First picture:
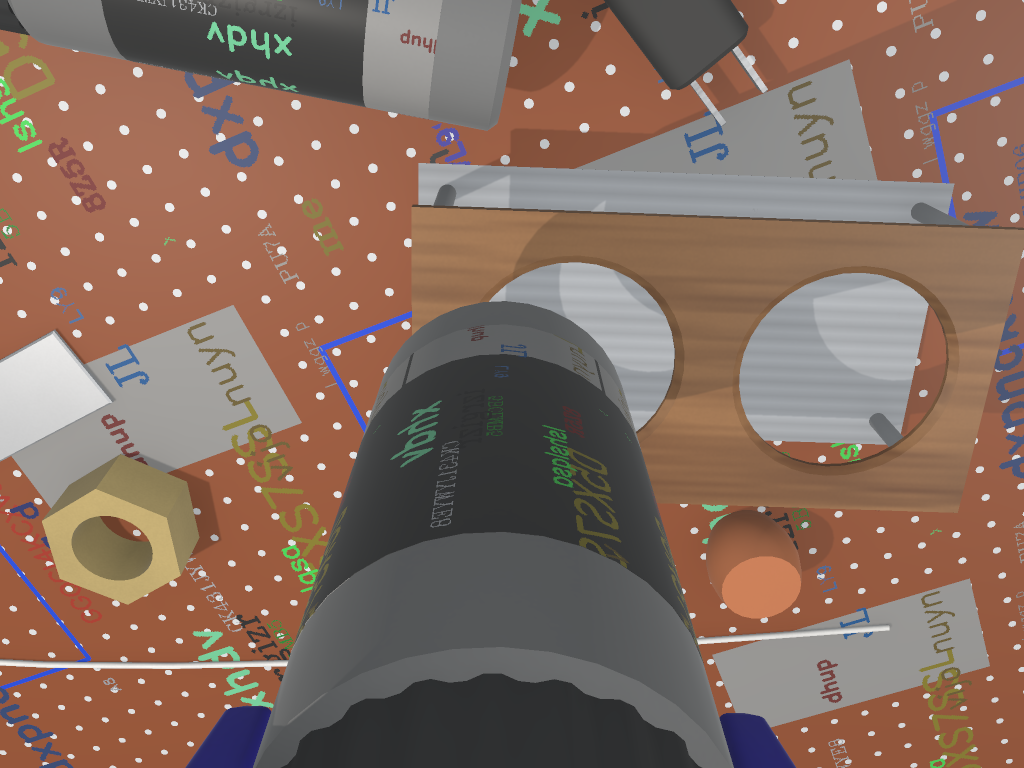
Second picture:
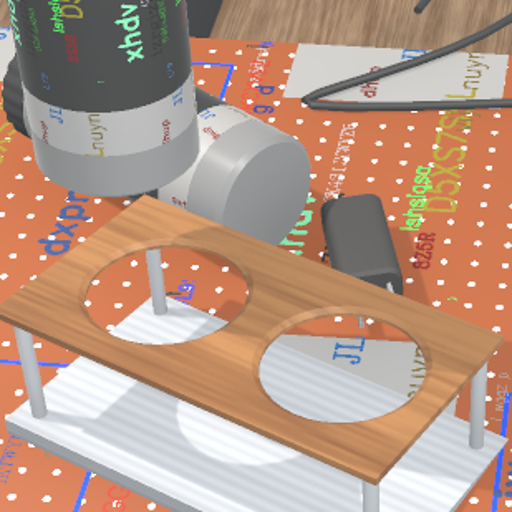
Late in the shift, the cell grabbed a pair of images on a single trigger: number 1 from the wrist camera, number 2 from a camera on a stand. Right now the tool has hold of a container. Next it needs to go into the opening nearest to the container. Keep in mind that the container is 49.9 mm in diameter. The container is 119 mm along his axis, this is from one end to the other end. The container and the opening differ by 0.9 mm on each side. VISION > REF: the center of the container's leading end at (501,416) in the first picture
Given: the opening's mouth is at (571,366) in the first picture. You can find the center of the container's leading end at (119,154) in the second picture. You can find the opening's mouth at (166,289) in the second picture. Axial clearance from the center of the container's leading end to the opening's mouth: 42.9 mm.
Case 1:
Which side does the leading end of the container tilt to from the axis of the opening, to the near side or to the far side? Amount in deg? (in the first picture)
0.0°
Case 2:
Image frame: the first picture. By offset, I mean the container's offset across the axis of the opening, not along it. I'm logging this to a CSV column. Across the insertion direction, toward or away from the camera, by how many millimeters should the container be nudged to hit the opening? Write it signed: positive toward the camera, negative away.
-7.1
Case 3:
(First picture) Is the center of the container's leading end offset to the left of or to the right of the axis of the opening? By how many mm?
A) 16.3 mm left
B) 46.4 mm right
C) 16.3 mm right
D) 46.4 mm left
A
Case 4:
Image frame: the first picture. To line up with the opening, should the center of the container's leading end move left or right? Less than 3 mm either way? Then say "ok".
Right
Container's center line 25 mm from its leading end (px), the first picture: (500,474)
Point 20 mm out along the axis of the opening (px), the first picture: (576,397)
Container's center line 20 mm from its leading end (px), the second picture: (111,99)
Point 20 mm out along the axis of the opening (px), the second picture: (160,239)
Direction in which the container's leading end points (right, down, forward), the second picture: [-0.05, 0.74, 0.67]
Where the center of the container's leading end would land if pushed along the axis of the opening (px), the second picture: (134,264)
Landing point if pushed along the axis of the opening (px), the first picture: (502,344)
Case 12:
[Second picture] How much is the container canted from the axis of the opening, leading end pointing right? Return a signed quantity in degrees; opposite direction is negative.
0.0
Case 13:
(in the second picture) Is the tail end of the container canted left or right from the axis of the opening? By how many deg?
0.0°
